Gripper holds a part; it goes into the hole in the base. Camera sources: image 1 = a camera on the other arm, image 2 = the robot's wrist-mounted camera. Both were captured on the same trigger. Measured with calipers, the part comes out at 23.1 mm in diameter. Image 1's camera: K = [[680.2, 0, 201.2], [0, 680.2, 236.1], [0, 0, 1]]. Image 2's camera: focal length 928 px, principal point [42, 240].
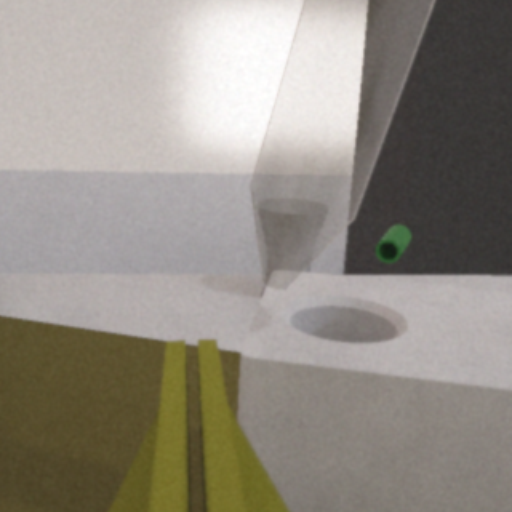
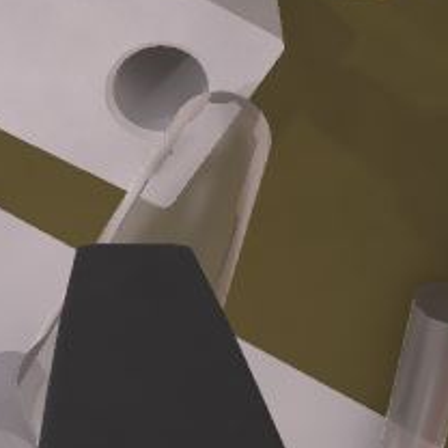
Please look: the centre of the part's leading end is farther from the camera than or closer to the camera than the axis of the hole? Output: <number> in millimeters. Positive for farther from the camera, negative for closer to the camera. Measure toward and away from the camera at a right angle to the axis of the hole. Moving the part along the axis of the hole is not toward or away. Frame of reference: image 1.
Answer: -8
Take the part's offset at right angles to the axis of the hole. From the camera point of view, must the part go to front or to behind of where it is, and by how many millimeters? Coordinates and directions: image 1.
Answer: To behind, 8 mm
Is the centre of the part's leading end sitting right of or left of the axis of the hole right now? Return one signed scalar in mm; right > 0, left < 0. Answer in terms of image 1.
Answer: -16
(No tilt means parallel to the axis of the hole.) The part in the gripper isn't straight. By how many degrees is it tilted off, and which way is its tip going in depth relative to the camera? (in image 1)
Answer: 6.4°, tip away from the camera
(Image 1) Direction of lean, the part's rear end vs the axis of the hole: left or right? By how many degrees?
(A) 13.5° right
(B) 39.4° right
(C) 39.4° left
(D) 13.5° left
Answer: A
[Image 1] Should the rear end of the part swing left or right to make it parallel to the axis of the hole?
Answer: left
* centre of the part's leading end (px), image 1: [274, 283]
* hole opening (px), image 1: [343, 317]
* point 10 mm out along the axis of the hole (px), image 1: [347, 277]
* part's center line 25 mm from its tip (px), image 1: [308, 180]
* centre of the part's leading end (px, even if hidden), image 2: [231, 113]
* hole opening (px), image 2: [160, 93]
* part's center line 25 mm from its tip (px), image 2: [216, 145]
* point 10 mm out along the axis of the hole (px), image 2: [158, 112]
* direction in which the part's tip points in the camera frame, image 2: [0.31, -0.41, 0.86]
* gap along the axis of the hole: 10 mm
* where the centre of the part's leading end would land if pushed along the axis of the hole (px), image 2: [230, 94]
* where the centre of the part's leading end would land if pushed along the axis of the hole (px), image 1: [272, 323]
